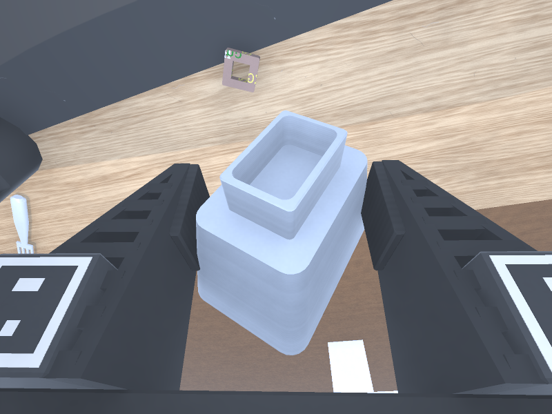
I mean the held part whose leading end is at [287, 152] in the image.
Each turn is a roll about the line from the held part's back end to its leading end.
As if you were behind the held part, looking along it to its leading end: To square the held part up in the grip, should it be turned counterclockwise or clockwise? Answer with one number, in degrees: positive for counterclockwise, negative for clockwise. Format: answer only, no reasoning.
-31
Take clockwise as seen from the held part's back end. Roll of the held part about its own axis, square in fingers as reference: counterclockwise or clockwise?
Counterclockwise
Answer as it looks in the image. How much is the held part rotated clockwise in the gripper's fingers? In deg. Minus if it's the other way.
31
